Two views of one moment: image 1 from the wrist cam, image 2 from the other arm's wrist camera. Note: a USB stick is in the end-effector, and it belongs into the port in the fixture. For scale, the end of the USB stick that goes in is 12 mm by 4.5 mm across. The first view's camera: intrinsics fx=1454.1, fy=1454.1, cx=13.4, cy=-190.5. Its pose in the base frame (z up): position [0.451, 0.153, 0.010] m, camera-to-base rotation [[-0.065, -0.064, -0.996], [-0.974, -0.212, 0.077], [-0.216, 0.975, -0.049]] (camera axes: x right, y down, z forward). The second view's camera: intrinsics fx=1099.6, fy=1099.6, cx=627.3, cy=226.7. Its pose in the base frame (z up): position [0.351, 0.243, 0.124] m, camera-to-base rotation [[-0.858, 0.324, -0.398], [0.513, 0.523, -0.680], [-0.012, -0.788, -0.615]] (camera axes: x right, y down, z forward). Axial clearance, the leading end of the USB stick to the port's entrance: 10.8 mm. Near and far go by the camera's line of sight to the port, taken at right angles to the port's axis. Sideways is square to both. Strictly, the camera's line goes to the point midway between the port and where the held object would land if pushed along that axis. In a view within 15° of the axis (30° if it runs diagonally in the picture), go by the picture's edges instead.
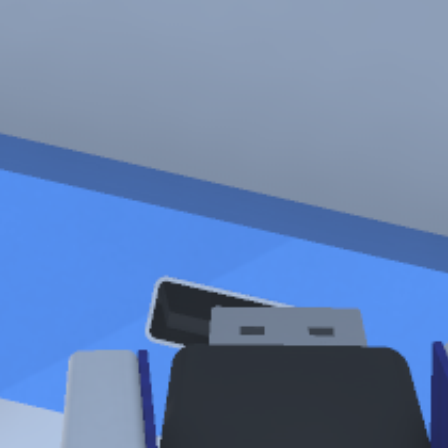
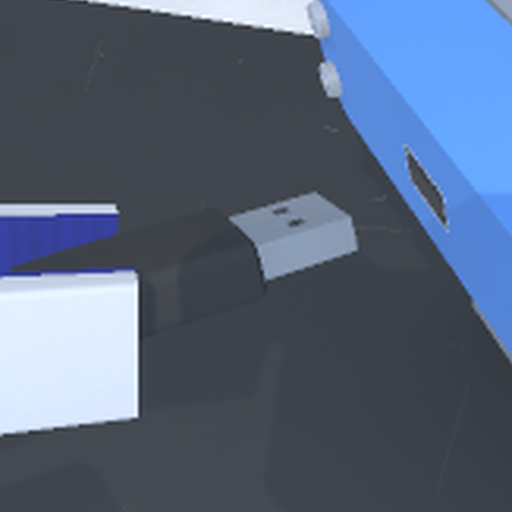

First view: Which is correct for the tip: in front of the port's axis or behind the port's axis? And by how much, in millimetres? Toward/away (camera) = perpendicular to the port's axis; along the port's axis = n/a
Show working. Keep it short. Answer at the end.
The first view: tip at (286, 333), port at (223, 324)
The second view: tip at (337, 220), port at (426, 187)
Let g be the gap along the axis, d the offset away from the first view's camera, and s the offset to the right in the first view
s ≈ 4.6 mm
In the first view it looks 2.2 mm out along the axis: 0.29 g + 0.96 d - 0.05 s = 2.2
In the second view it looks 11.6 mm out along the axis: 0.97 g + 0.23 s = 11.6
Solving: g = 10.9 mm, d = -0.8 mm
Answer: 0.8 mm in front
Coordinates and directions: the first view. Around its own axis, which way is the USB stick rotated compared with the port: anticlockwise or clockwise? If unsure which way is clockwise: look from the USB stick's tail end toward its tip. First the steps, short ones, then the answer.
Across its tip, its midline runs from (212, 332) to (361, 334)
Matched to the port, that would run from (214, 314) to (359, 353)
So it's rolled about 15° anticlockwise
Answer: anticlockwise
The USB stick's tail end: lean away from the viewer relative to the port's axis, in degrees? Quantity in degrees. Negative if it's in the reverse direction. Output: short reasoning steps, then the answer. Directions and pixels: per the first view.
Tip at (286, 333)
20 mm back along its center line: (292, 438)
If it were straight, that would be at (329, 421)
The difference has a component of 2.7 px away from the viewer
At about 15.09 px/mm, that's 2.7 / 15.09 = 0.2 mm
Its tail end leans asin(0.2 / 20) = 1° that way, so its tip points toward the viewer
Answer: +1
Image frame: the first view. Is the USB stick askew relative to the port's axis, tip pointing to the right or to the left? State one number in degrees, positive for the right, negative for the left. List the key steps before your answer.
Tip at (286, 333)
20 mm back along its center line: (292, 438)
If it were straight, that would be at (329, 421)
The difference has a component of 40.0 px to the left
At about 14.65 px/mm, that's 40.0 / 14.65 = 2.7 mm
Its tail end leans asin(2.7 / 20) = 8° that way, so its tip points to the right
Answer: +8
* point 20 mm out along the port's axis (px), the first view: (251, 401)
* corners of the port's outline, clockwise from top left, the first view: (160, 279), (299, 312), (287, 369), (148, 336)
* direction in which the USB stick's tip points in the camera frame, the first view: [0.16, 0.00, 0.99]
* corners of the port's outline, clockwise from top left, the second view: (405, 144), (442, 196), (447, 230), (410, 178)
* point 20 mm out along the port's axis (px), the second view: (264, 238)
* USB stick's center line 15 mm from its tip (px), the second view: (215, 257)
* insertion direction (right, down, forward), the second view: [0.87, -0.31, 0.38]
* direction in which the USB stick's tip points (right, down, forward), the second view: [0.81, -0.30, 0.50]
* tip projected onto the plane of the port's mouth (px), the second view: (419, 193)
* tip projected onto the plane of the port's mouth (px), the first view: (268, 297)
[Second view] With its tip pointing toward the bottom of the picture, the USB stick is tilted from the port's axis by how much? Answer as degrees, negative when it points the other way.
0
